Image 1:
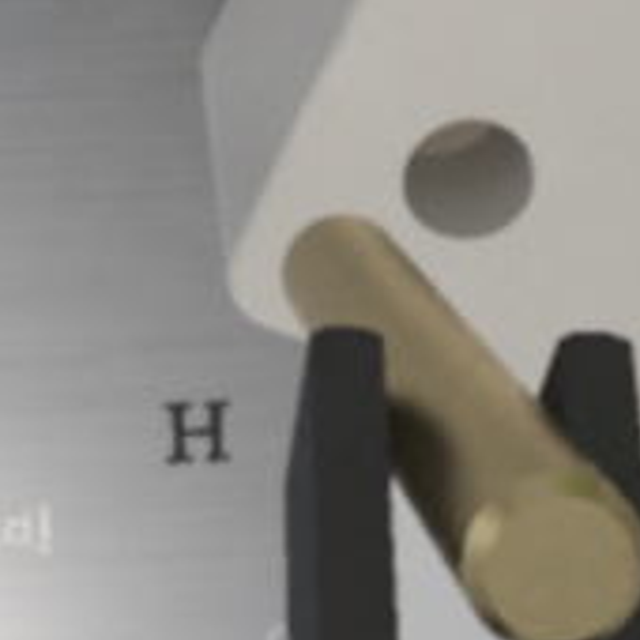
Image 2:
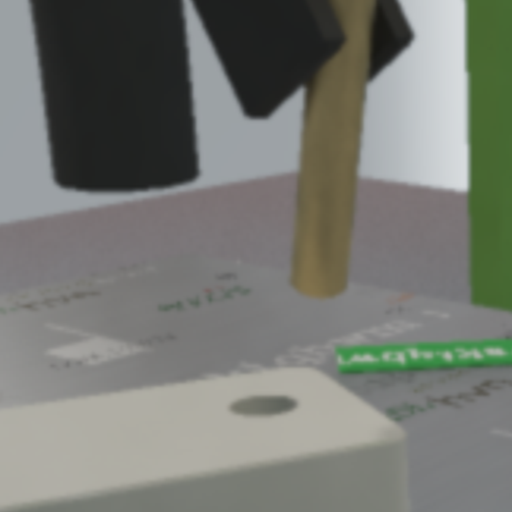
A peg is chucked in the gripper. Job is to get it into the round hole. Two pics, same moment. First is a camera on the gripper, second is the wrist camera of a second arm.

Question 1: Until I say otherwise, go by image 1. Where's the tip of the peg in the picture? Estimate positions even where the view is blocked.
(339, 271)
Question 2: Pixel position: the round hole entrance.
(468, 180)
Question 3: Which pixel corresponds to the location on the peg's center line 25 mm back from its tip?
(412, 369)
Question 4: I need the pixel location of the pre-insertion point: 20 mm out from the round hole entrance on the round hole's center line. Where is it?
(515, 309)
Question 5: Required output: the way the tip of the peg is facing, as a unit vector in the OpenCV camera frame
[-0.07, -0.11, 0.99]
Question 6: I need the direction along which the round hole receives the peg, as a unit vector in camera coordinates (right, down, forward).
[-0.01, -0.36, 0.93]
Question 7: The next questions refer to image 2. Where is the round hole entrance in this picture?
(263, 405)
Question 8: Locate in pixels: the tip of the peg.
(318, 288)
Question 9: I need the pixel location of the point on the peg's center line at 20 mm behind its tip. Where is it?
(329, 162)
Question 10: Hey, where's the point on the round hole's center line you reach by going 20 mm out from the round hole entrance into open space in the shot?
(254, 271)
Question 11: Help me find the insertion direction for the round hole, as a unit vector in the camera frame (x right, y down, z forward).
[-0.01, 0.94, 0.34]
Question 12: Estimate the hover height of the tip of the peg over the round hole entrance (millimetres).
15.4
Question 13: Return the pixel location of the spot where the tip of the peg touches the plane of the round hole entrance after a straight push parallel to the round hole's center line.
(323, 387)
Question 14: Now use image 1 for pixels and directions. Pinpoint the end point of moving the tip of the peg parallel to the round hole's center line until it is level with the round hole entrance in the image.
(318, 174)
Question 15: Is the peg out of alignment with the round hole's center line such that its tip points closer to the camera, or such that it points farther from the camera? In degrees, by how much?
13° farther
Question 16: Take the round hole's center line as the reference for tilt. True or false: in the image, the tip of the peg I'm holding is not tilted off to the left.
False
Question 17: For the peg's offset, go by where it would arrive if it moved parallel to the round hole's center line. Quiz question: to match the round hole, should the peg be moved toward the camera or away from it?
Away from it
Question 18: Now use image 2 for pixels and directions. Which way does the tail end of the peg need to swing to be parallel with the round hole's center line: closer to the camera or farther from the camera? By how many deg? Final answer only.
13° farther
